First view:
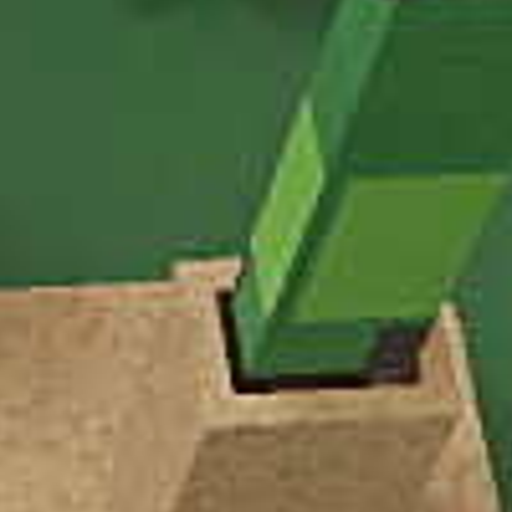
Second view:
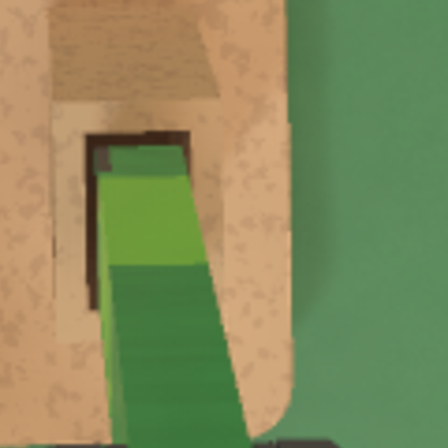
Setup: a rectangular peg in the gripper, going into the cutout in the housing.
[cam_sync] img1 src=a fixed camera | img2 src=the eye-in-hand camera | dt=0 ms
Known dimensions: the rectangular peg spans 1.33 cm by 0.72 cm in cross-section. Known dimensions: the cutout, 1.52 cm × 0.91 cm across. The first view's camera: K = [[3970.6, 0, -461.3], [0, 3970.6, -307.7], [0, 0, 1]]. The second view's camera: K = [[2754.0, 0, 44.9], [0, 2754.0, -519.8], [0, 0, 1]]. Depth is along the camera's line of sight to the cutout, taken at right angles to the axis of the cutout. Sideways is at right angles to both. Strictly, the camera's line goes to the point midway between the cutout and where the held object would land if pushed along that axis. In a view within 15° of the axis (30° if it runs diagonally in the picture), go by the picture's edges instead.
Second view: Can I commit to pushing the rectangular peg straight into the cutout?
Yes. It's lined up and straight, so push it straight in.

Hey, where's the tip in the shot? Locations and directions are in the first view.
(321, 330)

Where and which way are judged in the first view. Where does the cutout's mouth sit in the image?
(318, 336)

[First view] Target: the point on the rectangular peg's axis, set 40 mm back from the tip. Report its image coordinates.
(425, 88)

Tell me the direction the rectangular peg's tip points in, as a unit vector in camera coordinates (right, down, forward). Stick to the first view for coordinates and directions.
[-0.02, 0.56, 0.83]

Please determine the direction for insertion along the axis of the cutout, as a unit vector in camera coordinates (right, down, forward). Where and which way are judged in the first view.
[-0.02, 0.56, 0.83]

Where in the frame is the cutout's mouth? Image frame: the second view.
(139, 221)

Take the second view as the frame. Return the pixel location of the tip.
(139, 225)

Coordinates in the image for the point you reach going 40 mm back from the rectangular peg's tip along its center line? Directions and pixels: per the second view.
(165, 387)

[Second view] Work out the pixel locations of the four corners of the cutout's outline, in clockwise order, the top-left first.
(83, 132), (191, 130), (194, 309), (87, 311)

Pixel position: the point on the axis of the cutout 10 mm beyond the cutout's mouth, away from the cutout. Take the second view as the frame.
(144, 255)

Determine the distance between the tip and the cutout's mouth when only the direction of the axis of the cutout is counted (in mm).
1 mm

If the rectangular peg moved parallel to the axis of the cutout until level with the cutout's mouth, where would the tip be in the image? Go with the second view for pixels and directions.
(139, 221)

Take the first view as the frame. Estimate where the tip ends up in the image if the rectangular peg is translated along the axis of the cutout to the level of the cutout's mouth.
(318, 336)

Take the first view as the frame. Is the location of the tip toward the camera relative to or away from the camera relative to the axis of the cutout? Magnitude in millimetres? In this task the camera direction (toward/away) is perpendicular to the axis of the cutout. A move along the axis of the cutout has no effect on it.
0 mm
